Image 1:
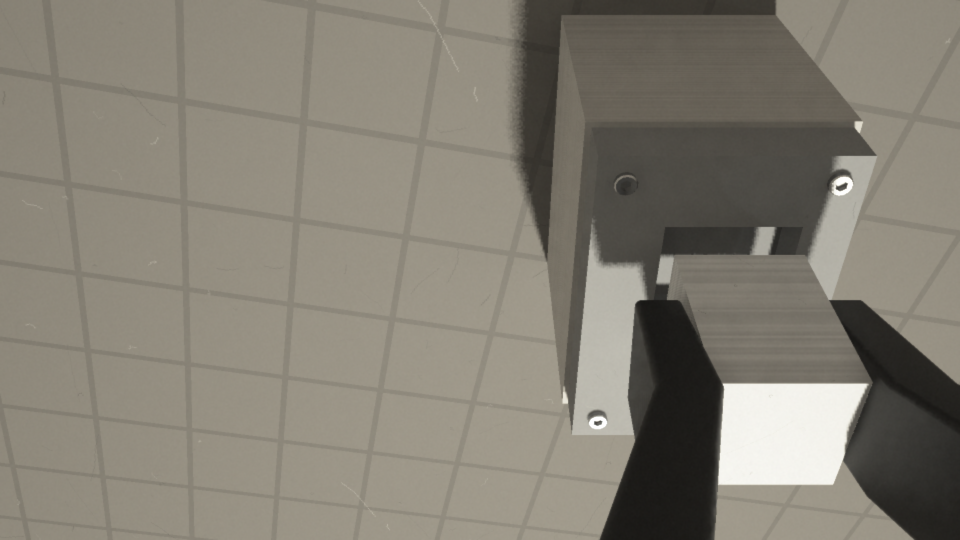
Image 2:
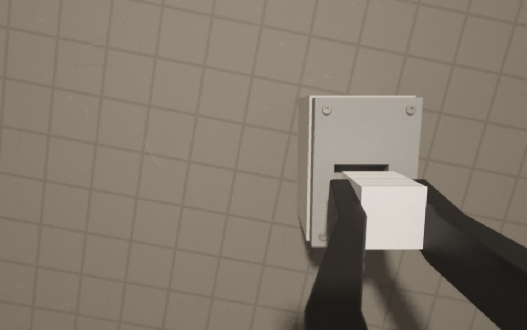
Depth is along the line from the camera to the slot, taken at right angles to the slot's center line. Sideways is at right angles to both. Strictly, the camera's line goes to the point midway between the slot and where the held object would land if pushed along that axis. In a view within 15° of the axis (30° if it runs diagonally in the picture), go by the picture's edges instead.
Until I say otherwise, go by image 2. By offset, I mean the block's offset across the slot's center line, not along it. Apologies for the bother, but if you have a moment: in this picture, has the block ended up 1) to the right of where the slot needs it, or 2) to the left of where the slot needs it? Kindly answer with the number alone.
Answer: 1

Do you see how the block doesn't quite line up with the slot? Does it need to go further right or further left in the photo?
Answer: It needs to go further left.

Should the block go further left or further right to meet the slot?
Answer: left

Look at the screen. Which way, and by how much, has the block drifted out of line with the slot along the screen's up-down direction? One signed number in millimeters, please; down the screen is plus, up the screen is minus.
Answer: +0.7 mm
